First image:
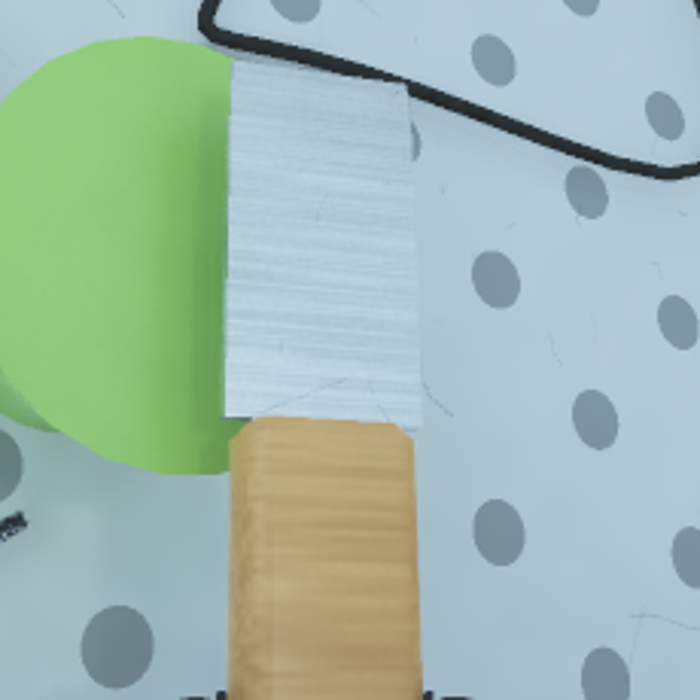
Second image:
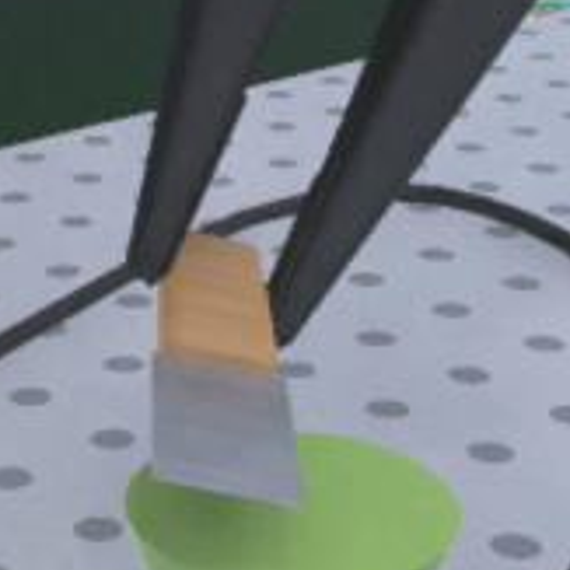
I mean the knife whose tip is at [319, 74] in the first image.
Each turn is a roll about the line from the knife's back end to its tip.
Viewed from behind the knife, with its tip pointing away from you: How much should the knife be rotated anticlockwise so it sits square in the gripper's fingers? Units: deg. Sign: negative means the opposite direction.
19
